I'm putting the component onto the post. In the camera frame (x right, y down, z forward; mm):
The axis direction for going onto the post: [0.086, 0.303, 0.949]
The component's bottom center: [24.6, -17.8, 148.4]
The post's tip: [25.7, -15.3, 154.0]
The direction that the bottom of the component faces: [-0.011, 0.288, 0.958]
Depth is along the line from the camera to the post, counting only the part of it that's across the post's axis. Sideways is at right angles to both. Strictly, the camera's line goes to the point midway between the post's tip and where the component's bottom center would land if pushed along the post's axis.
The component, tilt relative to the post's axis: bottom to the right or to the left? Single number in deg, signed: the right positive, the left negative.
-6
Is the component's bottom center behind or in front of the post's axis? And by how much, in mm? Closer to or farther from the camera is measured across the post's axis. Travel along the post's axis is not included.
Behind, 0.5 mm
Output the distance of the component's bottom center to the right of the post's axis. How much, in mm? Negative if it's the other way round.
-0.7
